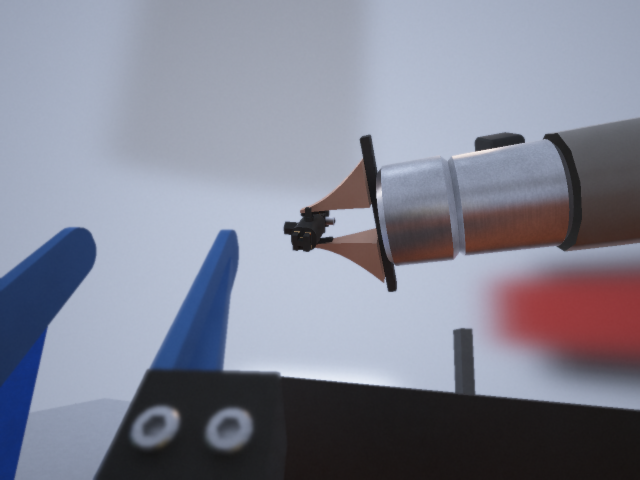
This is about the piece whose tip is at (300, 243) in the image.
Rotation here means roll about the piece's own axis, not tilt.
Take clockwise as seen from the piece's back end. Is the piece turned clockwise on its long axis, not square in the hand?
No
